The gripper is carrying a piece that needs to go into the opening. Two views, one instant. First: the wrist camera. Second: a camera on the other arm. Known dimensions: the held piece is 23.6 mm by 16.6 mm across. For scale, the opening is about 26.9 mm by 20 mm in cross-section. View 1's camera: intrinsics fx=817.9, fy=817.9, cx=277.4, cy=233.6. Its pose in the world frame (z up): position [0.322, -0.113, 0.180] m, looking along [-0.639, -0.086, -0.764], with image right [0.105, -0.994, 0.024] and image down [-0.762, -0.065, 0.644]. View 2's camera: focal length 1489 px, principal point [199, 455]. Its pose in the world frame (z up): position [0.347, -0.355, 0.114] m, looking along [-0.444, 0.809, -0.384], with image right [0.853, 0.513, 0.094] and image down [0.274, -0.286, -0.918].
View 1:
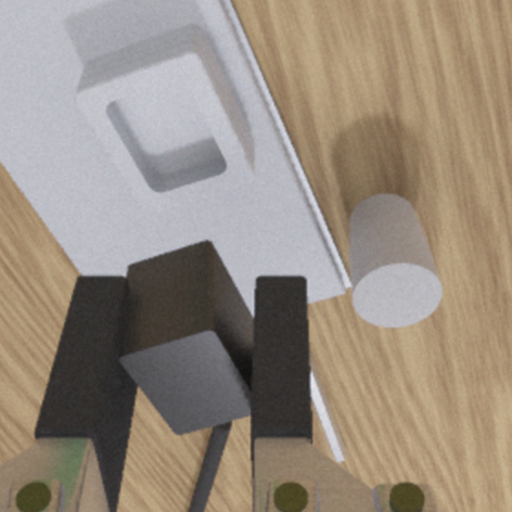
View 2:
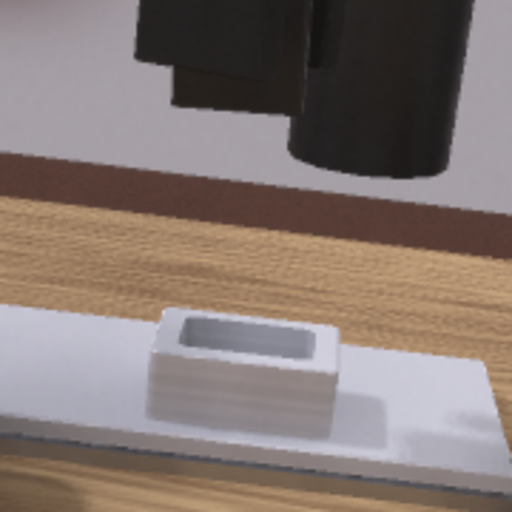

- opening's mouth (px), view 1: [168, 139]
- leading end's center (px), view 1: [193, 294]
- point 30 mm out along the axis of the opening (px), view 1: [156, 222]
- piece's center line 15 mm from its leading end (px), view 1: [193, 355]
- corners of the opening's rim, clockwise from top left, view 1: [101, 105], [183, 76], [230, 171], [154, 195]
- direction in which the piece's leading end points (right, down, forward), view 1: [-0.08, -0.65, 0.75]
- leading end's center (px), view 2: [239, 102]
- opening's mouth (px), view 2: [248, 337]
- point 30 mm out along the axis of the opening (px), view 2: [264, 189]
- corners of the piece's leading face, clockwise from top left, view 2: [180, 88], [305, 98], [301, 117], [170, 106]
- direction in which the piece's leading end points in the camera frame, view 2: [-0.06, 0.90, 0.43]
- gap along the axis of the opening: 46.9 mm
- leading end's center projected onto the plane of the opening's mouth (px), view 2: [214, 343]
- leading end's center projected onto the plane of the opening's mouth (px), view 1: [204, 152]
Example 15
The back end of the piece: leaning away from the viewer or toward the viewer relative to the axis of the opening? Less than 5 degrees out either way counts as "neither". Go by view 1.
neither
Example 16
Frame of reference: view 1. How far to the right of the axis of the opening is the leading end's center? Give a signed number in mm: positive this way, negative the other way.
8.6
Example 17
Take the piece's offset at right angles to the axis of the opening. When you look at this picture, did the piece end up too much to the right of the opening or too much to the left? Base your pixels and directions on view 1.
right
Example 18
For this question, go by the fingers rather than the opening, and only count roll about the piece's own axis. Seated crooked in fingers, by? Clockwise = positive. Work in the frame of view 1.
-19.1°
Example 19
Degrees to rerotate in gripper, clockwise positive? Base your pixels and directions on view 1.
+19.1°
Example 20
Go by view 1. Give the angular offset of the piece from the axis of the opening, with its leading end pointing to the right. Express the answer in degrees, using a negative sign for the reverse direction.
-3.4
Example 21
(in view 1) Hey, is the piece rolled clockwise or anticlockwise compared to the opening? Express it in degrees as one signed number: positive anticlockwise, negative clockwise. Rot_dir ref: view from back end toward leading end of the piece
-0.9
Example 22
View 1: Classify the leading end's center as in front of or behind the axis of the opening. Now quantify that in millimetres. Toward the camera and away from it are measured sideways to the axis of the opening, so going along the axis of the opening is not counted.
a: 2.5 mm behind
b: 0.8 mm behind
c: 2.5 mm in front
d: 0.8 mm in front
a
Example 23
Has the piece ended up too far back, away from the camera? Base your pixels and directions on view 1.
Yes
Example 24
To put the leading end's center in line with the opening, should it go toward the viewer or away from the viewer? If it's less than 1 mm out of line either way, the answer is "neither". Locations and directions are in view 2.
away
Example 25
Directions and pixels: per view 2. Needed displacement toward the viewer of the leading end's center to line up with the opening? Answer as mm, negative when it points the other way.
-6.0
